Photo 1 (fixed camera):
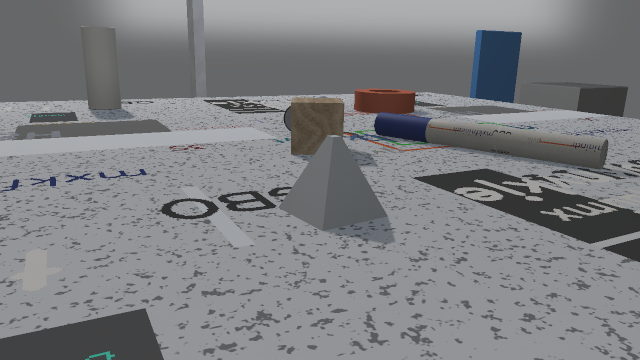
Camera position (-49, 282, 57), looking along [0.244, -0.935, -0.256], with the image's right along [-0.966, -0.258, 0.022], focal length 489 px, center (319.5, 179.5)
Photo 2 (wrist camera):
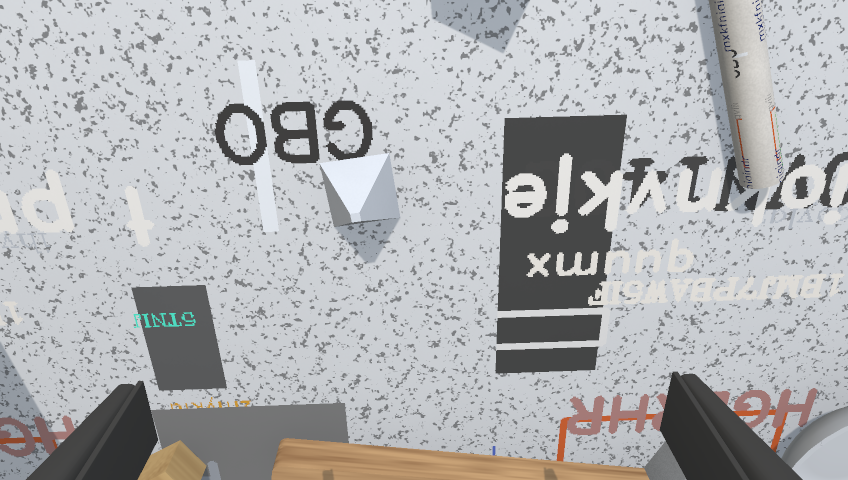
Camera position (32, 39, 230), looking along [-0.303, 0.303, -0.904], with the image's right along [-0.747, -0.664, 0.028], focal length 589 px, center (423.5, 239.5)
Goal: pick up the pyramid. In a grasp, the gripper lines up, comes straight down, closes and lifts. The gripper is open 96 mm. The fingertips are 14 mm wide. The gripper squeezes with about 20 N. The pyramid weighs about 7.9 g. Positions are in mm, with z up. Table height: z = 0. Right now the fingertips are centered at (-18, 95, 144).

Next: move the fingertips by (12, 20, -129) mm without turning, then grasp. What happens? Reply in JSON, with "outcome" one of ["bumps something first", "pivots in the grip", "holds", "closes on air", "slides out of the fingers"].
{"outcome": "holds"}

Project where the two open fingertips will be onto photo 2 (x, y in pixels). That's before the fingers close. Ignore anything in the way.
(226, 195) and (474, 193)
